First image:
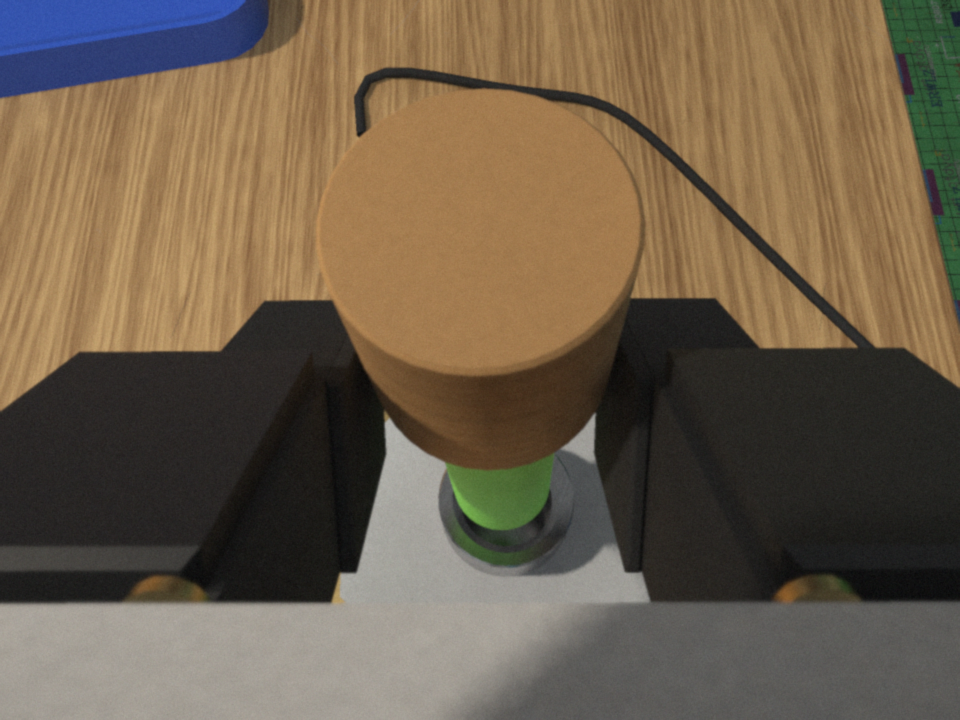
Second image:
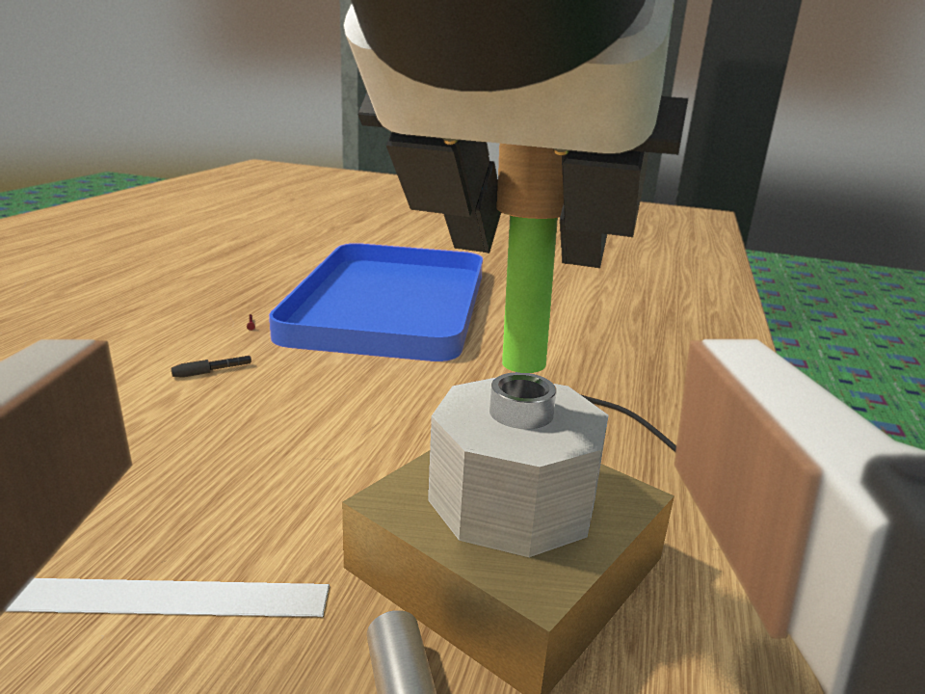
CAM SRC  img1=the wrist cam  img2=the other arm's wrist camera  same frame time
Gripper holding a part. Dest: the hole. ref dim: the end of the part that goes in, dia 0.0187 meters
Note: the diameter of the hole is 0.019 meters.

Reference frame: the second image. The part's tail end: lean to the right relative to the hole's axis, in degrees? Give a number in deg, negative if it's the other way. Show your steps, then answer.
Tip at x=524, y=363
50 mm back along its center line: x=531, y=249
If it were straight, that would be at x=535, y=249
The difference has a component of 4.0 px to the left
At about 2.53 px/mm, that's 4.0 / 2.53 = 1.6 mm
Its tail end leans asin(1.6 / 50) = 2° that way, so its tip points to the right
So: -2
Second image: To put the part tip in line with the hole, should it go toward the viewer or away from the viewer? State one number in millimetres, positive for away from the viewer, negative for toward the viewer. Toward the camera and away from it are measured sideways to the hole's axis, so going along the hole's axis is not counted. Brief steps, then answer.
The second image: tip at x=524, y=363, hole at x=524, y=386
The first image: tip at x=501, y=482, hole at x=506, y=498
Let g be the gap along the axis, d the offset away from the second image's camera, and s the offset to the right in the second image
s ≈ -0.9 mm
In the second image it looks 9.6 mm out along the axis: 0.89 g + 0.45 d = 9.6
In the first image it looks 3.0 mm out along the axis: 0.22 g + 0.94 d + 0.25 s = 3.0
Solving: g = 10.3 mm, d = 1.0 mm
So: -1.0
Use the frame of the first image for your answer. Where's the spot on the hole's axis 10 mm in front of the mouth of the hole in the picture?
x=507, y=486
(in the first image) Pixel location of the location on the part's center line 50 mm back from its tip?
x=494, y=397
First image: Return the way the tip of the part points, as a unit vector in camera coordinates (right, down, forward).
[0.04, 0.37, 0.93]
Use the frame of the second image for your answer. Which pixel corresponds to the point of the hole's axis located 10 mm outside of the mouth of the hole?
x=526, y=365
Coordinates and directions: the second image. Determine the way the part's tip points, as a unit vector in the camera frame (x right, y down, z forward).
[-0.02, 0.92, 0.40]
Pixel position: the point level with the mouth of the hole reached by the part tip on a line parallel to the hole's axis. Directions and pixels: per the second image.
x=522, y=384
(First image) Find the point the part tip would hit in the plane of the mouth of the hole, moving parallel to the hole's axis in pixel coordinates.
x=501, y=493
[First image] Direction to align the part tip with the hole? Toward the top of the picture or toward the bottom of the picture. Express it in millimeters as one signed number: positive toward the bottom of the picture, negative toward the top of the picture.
+0.9
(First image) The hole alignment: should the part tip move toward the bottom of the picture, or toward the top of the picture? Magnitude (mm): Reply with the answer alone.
Down, 0.9 mm
